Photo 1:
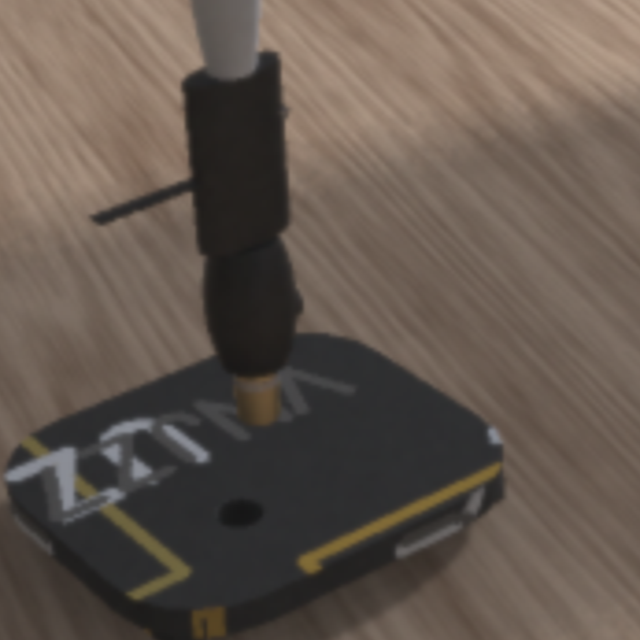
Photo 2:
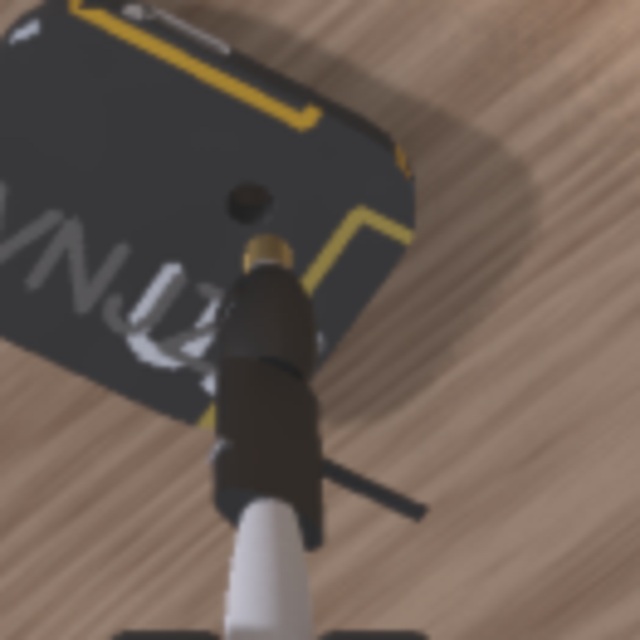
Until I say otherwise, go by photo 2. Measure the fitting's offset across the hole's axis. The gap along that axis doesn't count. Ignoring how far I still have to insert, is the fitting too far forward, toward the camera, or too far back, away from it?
It's too far forward.
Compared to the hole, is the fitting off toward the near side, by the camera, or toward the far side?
Toward the near side, 3.4 mm.
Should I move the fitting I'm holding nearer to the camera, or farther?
I should move it farther.
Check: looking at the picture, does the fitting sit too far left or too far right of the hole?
Too far right
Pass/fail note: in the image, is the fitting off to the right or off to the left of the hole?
Off to the right
